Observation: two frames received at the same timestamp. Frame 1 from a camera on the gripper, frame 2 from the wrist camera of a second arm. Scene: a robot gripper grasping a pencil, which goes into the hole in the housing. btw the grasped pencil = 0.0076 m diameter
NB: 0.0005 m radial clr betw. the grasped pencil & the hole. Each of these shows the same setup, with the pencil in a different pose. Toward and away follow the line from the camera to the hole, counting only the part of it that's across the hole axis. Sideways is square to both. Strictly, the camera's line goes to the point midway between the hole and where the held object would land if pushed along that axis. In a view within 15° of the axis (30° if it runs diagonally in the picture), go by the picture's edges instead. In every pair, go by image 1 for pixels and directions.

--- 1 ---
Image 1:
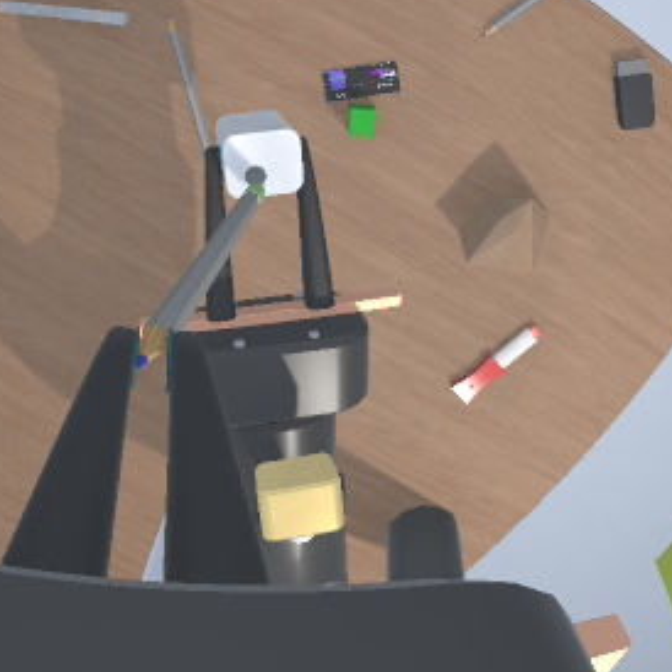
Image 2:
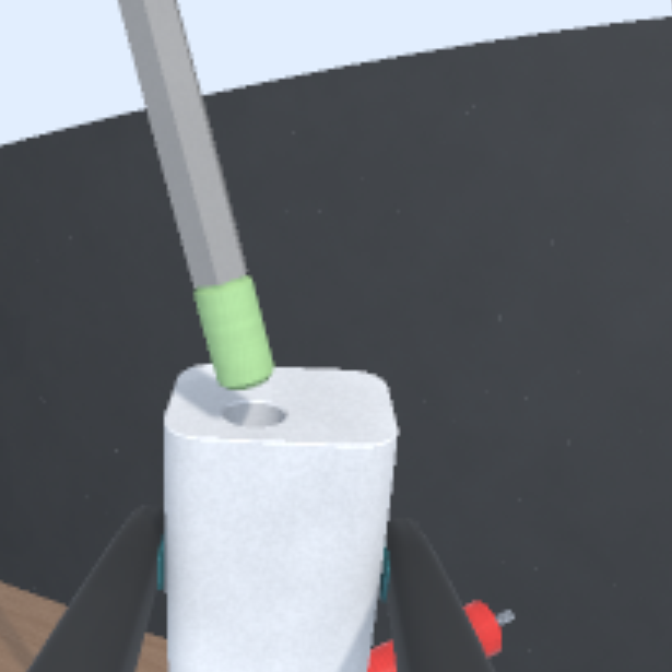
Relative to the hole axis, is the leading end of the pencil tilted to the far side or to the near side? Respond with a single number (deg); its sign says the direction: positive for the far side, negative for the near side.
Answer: 8

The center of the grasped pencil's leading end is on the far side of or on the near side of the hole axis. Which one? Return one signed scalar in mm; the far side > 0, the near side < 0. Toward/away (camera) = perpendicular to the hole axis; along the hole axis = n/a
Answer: 3.7

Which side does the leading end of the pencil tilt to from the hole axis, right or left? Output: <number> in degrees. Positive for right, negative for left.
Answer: 14

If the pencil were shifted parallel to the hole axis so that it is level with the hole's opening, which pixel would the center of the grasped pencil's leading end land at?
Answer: (254, 186)

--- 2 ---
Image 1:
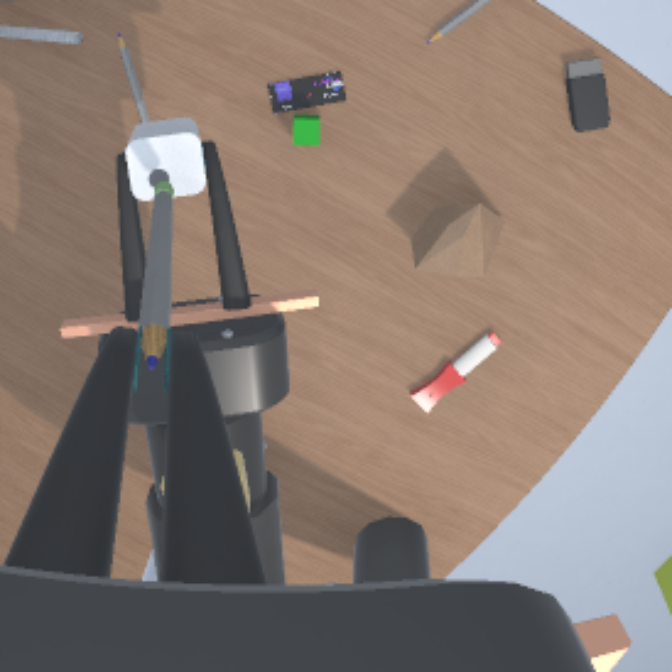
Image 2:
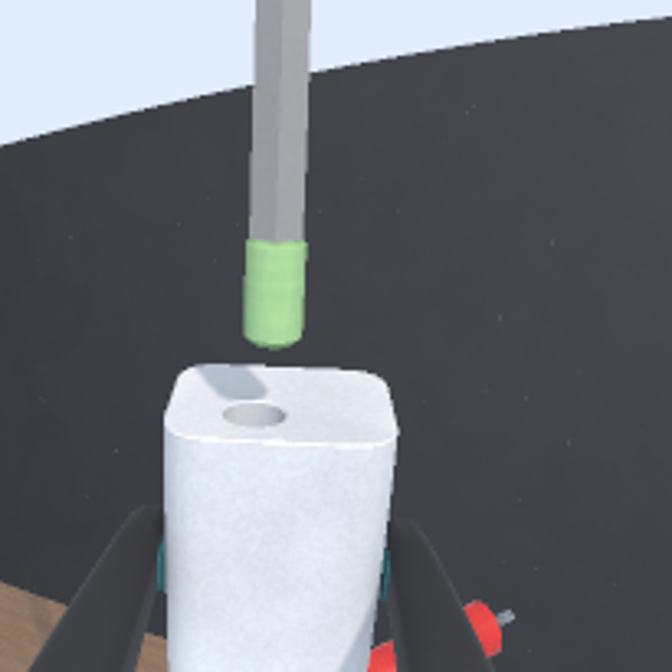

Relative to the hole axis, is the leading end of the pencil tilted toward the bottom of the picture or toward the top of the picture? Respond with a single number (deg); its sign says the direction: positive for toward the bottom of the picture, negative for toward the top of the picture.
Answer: 0

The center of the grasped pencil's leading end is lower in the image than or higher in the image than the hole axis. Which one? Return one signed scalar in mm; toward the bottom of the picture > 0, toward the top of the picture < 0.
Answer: 1.7

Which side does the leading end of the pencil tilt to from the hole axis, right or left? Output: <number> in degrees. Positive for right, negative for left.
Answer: 0

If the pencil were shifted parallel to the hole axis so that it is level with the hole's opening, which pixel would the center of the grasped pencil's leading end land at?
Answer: (164, 183)

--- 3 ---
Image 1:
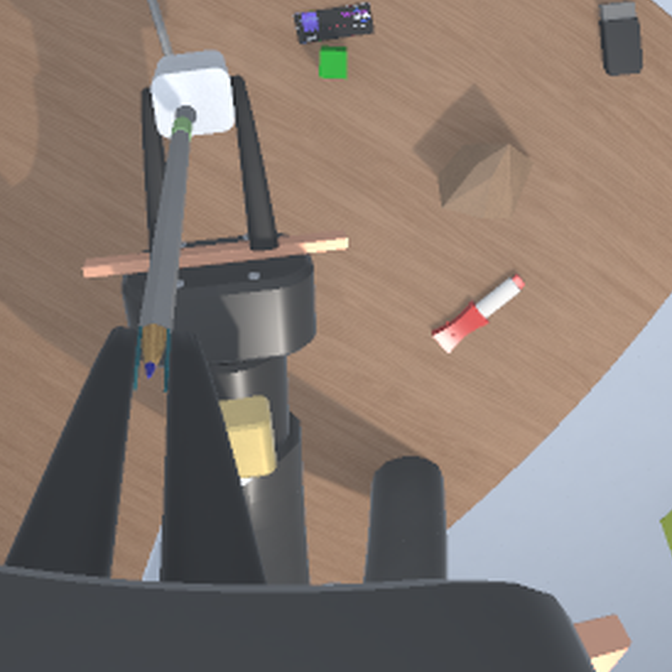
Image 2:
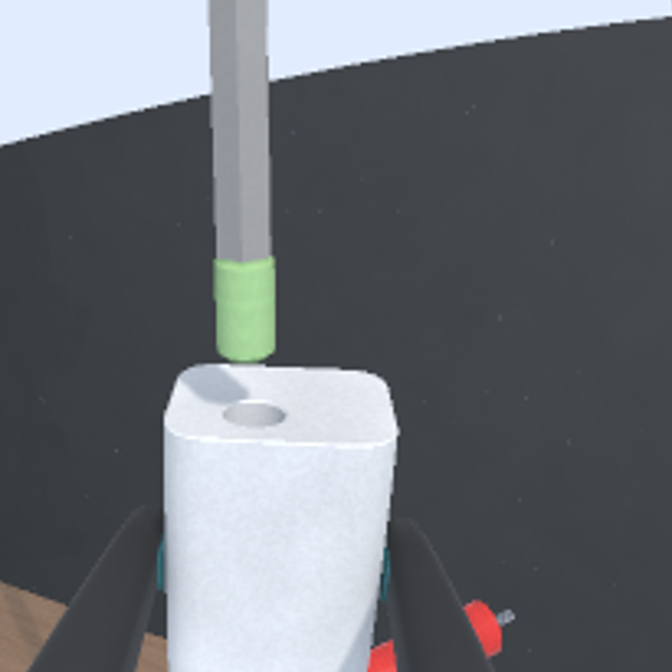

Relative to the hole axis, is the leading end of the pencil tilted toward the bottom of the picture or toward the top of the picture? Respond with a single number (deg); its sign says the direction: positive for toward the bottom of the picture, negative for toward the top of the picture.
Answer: -5

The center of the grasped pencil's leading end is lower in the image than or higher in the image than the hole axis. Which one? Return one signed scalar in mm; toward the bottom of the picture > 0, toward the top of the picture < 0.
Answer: 1.4

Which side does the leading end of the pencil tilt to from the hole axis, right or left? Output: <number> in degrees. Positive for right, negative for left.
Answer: 1

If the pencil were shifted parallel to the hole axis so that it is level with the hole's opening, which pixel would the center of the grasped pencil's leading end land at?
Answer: (182, 119)

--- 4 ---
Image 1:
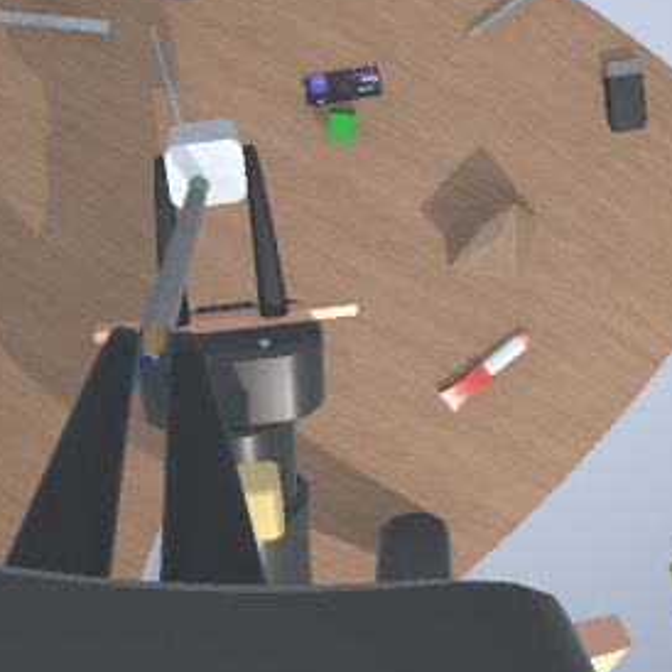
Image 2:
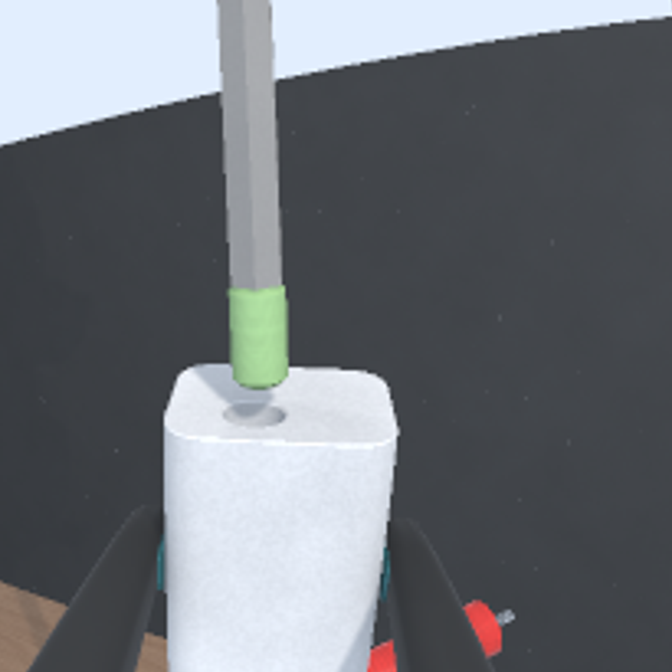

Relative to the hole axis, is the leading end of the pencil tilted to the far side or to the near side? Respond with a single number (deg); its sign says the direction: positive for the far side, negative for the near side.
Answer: 1

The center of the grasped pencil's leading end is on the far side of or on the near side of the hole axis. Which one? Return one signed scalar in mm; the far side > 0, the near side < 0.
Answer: -1.8

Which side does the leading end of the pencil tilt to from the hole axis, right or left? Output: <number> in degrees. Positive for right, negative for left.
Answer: 4

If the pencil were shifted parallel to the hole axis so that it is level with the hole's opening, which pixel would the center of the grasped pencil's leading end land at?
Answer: (199, 182)
